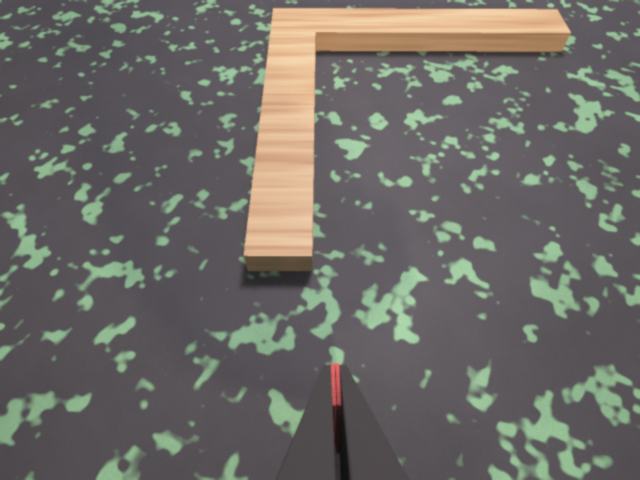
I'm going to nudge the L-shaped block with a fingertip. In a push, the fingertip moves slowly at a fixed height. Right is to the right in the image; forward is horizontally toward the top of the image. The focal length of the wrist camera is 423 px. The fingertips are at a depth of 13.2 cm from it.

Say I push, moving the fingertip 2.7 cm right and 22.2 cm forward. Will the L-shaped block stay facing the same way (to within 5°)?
Yes
